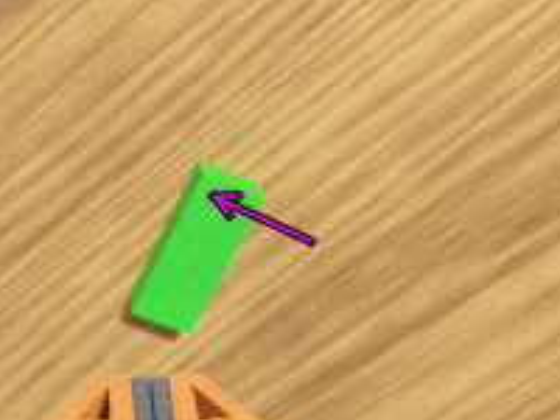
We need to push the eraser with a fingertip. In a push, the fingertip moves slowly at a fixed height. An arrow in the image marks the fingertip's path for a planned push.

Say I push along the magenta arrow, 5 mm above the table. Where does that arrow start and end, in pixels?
From (311, 241) to (214, 196)

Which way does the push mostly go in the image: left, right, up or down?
left

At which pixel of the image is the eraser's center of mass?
(194, 248)

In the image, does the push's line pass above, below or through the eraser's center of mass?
Above it

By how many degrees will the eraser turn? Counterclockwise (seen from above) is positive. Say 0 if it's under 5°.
41
